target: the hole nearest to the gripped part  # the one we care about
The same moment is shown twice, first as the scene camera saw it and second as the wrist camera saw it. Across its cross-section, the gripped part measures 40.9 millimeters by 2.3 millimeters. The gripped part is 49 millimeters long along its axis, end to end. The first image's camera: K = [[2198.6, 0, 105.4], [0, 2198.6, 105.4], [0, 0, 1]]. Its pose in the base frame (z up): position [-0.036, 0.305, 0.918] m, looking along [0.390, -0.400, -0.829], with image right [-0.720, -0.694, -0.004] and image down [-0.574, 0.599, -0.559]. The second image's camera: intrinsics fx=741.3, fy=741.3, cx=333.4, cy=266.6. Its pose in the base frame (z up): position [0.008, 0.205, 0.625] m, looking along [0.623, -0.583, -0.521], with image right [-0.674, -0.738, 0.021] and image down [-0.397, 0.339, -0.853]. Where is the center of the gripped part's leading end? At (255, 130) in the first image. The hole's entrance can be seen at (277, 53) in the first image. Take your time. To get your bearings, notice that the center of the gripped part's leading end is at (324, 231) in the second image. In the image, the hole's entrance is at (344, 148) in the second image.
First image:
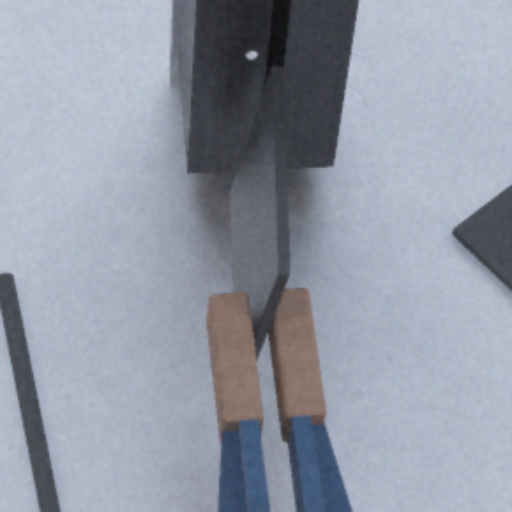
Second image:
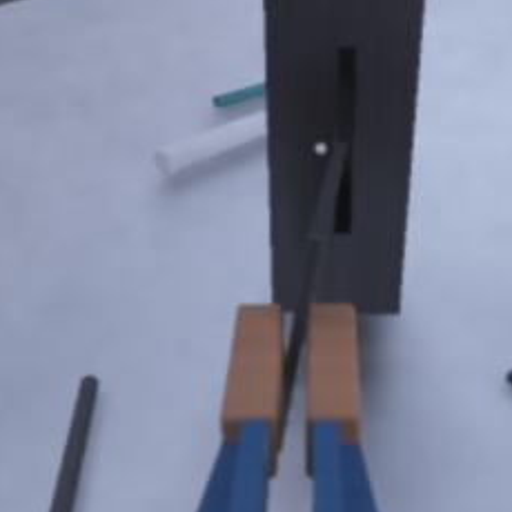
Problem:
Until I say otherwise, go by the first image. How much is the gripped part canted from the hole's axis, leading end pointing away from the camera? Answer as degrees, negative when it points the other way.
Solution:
6
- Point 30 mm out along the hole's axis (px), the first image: (292, 182)
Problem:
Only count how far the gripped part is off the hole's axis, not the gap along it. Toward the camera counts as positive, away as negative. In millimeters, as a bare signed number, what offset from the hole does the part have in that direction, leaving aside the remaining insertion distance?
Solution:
-16
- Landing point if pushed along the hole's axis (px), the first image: (252, 100)
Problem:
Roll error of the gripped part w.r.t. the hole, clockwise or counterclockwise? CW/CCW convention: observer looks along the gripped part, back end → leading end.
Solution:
Clockwise
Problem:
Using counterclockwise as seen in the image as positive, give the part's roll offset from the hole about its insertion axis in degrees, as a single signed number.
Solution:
-9
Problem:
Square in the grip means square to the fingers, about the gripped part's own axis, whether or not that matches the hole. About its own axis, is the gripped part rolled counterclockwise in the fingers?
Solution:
No
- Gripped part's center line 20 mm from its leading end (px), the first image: (257, 210)
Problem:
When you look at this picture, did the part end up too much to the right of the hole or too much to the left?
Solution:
left
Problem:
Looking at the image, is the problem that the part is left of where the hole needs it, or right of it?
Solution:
It's left of it.
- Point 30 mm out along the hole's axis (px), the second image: (344, 212)
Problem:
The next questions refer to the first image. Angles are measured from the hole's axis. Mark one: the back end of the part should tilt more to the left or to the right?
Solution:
right
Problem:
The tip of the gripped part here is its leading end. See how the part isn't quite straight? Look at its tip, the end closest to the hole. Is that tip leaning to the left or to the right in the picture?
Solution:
Right
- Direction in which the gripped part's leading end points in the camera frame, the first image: [0.02, -0.77, 0.64]
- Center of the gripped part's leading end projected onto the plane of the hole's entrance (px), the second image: (324, 215)
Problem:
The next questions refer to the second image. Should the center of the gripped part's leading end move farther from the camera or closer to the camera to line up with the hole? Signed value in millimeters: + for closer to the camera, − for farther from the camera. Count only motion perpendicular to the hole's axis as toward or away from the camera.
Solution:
16
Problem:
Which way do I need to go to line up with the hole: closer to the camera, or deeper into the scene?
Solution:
Closer to the camera.
